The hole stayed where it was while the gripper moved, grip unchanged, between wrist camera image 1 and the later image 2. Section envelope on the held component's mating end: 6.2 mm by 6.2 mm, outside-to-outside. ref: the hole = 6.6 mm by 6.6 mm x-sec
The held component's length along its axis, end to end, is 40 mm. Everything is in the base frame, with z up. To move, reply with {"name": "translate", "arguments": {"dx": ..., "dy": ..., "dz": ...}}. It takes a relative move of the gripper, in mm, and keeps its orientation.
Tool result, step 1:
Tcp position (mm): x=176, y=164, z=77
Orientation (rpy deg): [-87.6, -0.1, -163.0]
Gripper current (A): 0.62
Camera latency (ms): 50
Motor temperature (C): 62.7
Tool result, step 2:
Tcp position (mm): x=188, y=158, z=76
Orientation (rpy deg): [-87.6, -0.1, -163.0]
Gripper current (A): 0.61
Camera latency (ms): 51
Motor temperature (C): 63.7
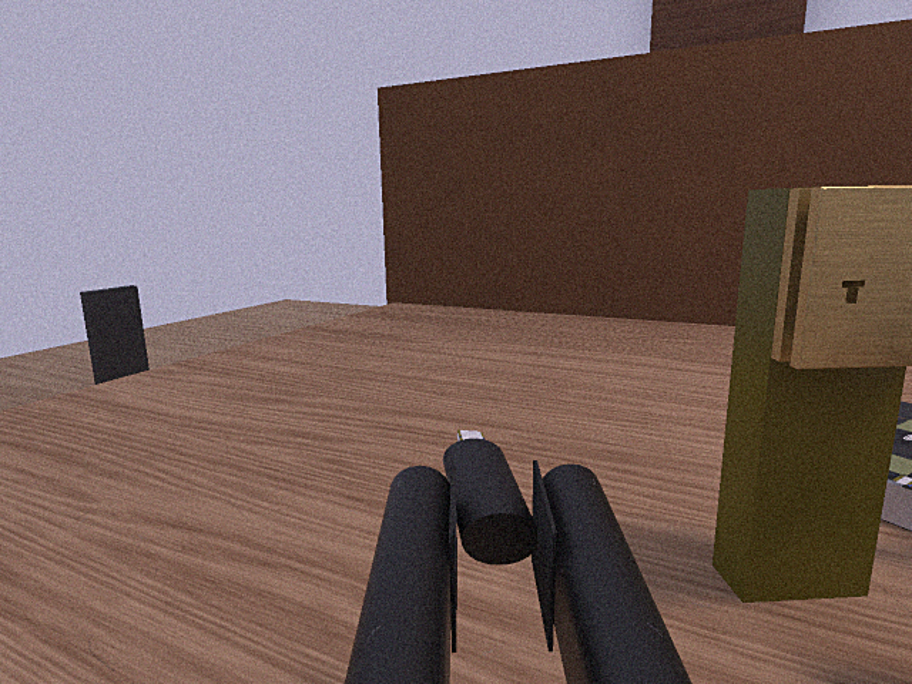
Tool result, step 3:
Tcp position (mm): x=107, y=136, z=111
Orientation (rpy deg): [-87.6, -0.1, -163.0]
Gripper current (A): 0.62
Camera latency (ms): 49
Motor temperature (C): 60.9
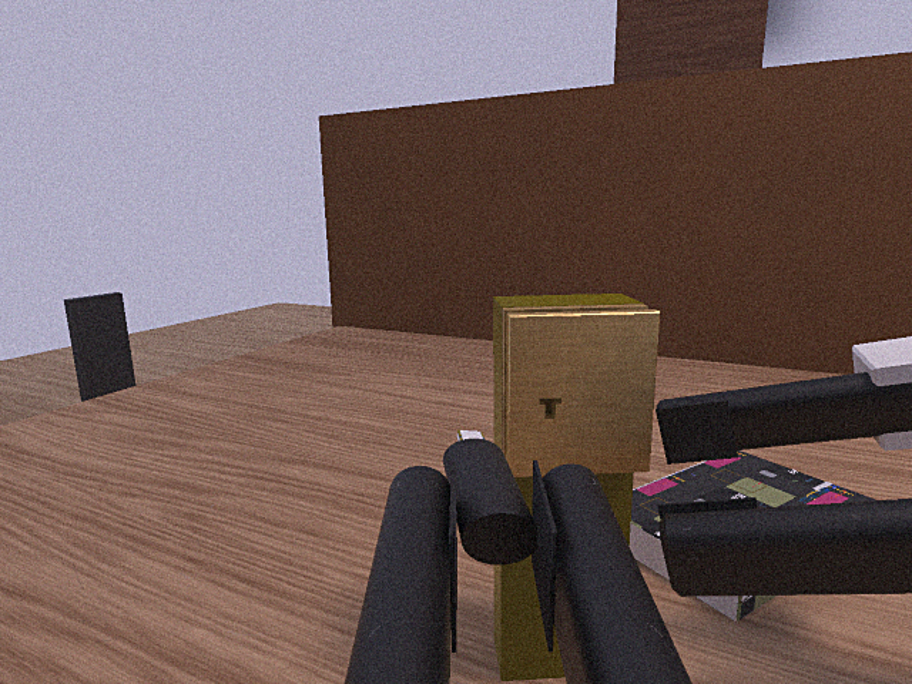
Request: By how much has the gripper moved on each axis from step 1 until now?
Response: x=-69, y=-28, z=34

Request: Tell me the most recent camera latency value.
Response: 49 ms
